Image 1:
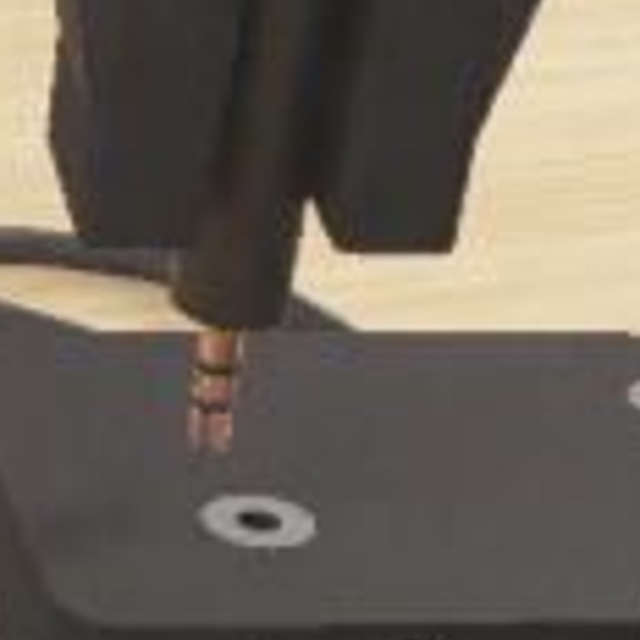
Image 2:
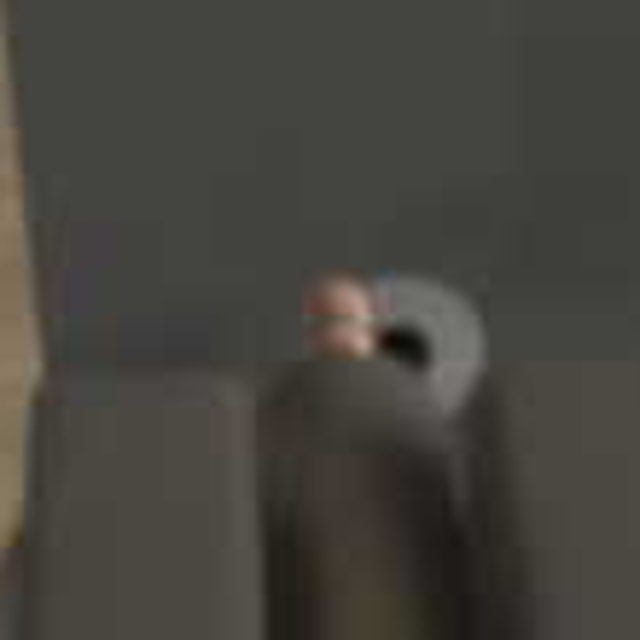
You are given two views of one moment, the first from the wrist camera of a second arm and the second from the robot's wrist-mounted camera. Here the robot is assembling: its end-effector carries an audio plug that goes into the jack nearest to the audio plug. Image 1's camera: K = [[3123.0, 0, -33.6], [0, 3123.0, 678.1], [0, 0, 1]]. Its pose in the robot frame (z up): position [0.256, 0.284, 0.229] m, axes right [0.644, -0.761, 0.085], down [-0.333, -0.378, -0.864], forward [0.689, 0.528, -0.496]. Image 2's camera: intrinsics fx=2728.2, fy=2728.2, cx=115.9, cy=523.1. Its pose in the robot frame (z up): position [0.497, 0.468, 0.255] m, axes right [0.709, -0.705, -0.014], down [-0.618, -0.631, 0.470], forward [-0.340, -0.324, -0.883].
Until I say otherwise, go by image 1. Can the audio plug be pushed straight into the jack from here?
No. Tilt the audio plug's tail end 5.9° to the far side, pivoting on its tip. Shift the audio plug 5.4 mm right and 4.2 mm to the near side. Then push it straight in.
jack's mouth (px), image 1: (258, 521)
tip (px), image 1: (205, 445)
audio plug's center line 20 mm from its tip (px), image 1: (238, 238)
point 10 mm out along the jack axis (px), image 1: (274, 415)
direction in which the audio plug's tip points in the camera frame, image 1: [-0.09, 0.81, 0.58]
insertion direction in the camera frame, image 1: [-0.08, 0.86, 0.50]
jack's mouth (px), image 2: (399, 354)
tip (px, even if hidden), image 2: (331, 301)
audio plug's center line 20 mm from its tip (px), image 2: (352, 499)
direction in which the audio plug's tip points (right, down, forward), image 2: [0.01, -0.56, 0.83]
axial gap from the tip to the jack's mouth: 4.5 mm
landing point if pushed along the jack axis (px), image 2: (327, 270)
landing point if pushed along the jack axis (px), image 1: (199, 491)
